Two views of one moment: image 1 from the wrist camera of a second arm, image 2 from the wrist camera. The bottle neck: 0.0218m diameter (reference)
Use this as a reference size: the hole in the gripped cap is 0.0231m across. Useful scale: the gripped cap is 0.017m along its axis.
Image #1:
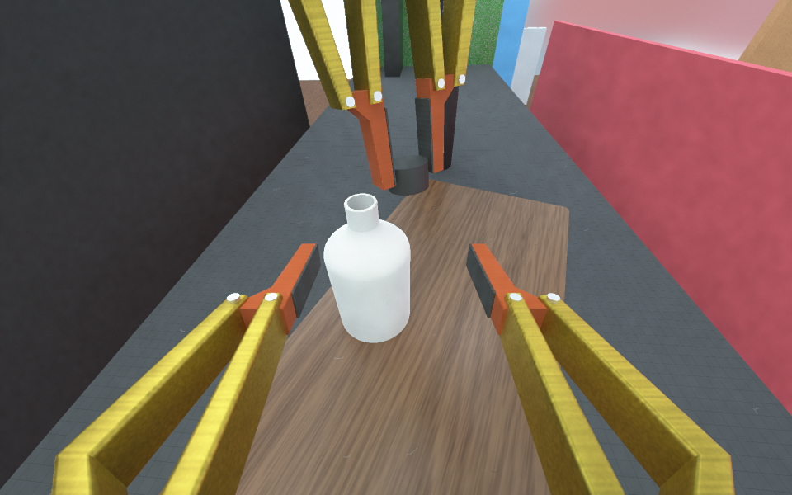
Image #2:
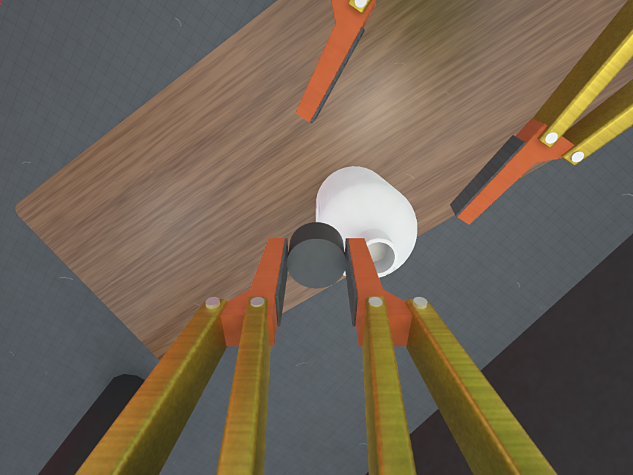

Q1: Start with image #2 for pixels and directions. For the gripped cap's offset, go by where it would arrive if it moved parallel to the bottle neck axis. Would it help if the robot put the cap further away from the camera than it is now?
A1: Yes
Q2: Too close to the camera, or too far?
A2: Too close.
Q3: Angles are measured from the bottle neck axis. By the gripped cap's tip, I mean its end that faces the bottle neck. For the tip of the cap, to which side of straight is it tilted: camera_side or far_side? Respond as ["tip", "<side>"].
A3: ["tip", "camera_side"]
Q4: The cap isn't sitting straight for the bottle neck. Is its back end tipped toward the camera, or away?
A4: Away
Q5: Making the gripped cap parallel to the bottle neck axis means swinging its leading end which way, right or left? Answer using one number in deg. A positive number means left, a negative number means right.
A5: 2.4
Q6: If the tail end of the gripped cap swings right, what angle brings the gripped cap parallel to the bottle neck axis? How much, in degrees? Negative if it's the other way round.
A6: 2.4
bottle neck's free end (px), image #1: (360, 202)
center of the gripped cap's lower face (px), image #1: (408, 187)
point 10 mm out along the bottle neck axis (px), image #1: (358, 188)
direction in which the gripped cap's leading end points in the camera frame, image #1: [0.12, 0.82, 0.56]
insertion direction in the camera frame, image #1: [0.04, 0.74, 0.68]
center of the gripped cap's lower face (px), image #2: (316, 246)
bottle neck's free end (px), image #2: (377, 258)
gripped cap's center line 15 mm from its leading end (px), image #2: (316, 262)
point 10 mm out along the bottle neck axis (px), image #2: (381, 265)
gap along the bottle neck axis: 4.3 mm
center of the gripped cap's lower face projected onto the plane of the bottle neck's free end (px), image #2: (316, 243)
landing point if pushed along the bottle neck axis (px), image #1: (408, 192)
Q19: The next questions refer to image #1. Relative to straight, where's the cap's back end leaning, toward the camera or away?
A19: It's leaning away from the camera.
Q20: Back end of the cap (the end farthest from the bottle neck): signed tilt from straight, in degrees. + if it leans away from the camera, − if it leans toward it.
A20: 8.6°
